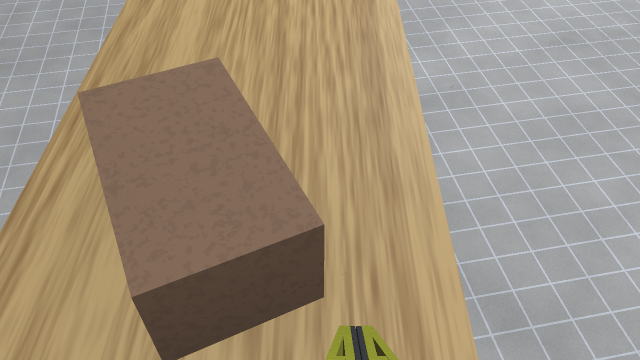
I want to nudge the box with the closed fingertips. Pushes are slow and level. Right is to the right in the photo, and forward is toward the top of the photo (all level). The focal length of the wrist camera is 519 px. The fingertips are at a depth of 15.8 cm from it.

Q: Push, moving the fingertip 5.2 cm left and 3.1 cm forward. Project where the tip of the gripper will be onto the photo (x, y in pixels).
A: [201, 264]

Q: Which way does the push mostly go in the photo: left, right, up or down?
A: left

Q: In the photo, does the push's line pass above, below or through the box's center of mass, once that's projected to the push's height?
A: Below it

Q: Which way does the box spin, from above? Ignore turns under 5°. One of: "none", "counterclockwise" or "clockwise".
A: clockwise

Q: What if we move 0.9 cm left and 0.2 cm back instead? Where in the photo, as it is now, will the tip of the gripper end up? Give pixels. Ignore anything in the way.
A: [325, 352]

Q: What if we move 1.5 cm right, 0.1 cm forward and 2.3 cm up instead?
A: [415, 306]
